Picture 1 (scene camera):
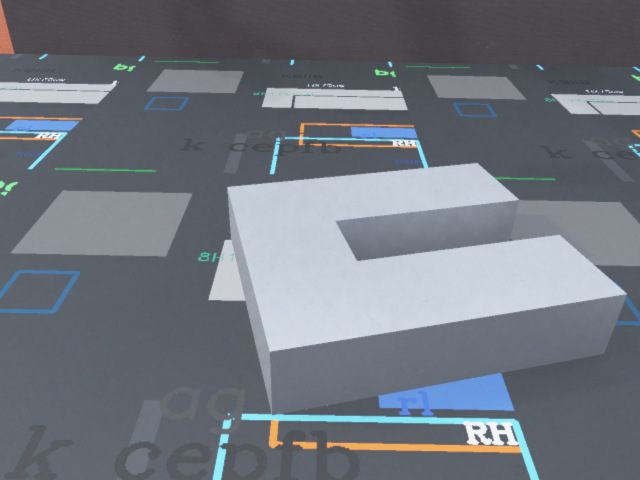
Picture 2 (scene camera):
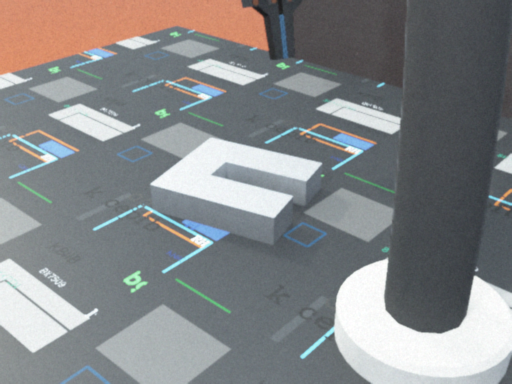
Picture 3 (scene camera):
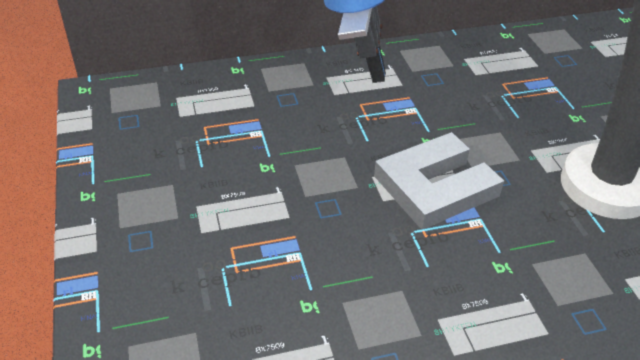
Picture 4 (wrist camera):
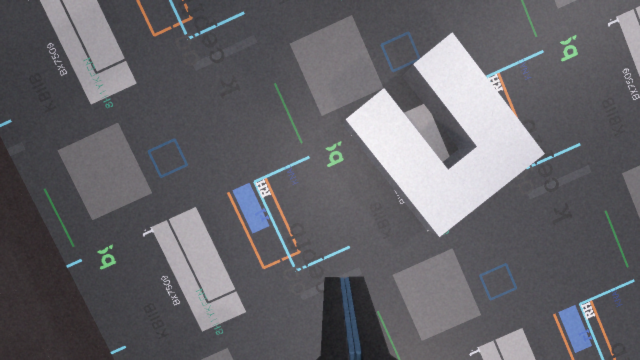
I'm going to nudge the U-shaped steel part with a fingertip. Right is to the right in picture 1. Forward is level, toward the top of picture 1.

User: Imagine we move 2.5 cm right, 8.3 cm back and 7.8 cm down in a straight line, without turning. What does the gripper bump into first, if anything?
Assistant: The U-shaped steel part
